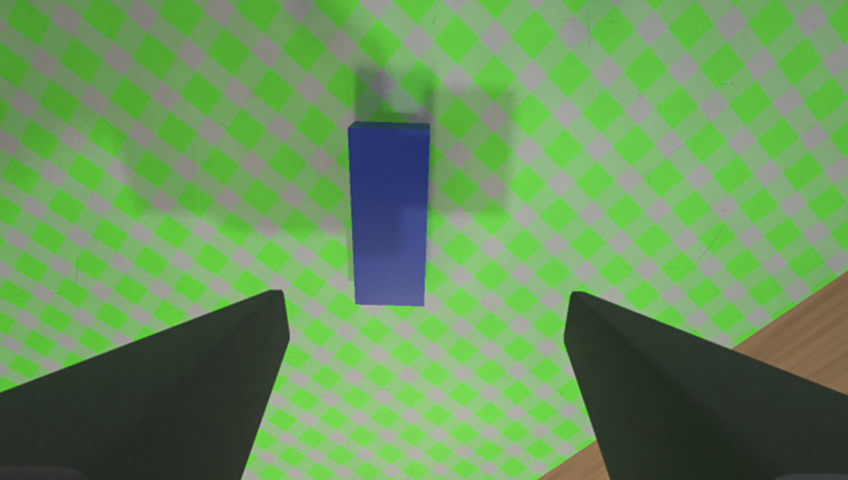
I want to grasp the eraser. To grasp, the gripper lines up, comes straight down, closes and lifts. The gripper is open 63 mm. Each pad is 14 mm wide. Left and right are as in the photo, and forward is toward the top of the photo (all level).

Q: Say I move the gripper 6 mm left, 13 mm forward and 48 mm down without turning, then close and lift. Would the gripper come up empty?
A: No
